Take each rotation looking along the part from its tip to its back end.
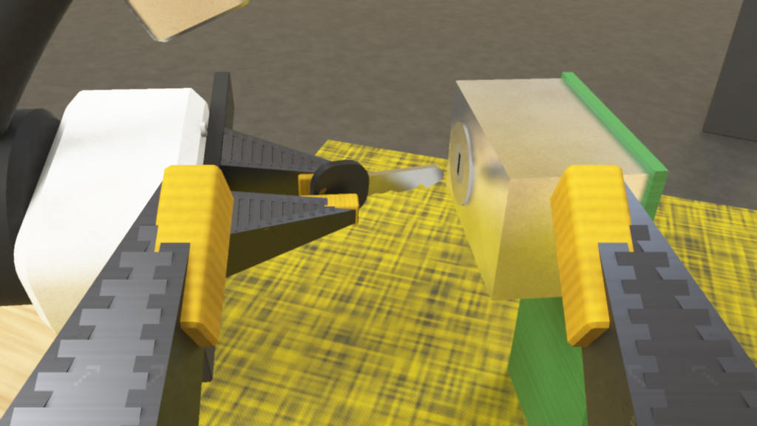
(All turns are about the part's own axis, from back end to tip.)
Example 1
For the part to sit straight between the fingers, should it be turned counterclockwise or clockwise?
counterclockwise
